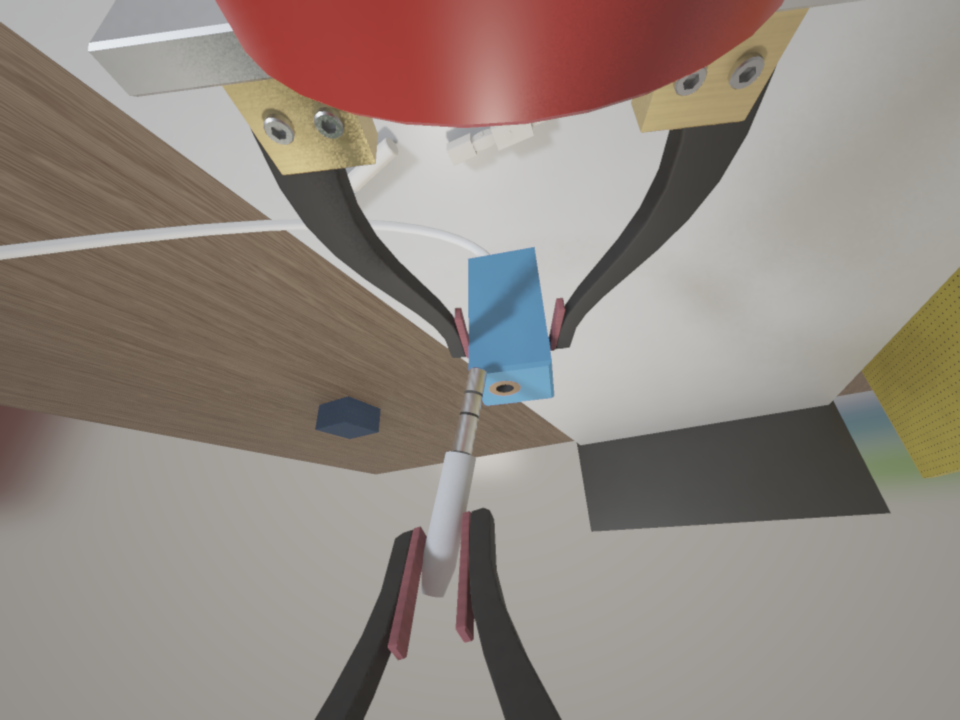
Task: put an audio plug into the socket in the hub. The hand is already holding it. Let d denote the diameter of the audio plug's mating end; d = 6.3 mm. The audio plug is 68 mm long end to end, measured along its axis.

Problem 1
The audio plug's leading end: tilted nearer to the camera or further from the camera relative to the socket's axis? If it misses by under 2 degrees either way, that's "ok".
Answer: nearer

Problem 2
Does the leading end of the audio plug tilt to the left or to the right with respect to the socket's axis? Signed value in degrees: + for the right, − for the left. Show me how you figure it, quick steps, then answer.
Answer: Leading end at (478, 369)
50 mm back along its center line: (447, 524)
If it were straight, that would be at (482, 525)
The difference has a component of 37.6 px to the left
At about 3.53 px/mm, that's 37.6 / 3.53 = 10.7 mm
Its back end leans asin(10.7 / 50) = 12° that way, so its leading end points to the right
Answer: 12

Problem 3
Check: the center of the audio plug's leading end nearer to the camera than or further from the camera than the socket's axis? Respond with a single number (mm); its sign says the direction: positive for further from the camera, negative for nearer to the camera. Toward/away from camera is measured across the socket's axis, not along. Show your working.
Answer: Leading end at (478, 369), socket at (504, 388)
Gap along the axis ≈ 1.4 mm
Pushed straight in, it lands at (478, 366)
Its miss has a component of 23.6 px nearer to the camera
Scale that way ≈ 1.33 px/mm
Offset = 23.6 / 1.33 = 17.7 mm
Answer: -17.7
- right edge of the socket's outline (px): (514, 388)
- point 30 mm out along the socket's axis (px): (510, 465)
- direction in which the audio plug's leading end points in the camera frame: [0.18, -0.90, 0.41]
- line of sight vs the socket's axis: 62 degrees
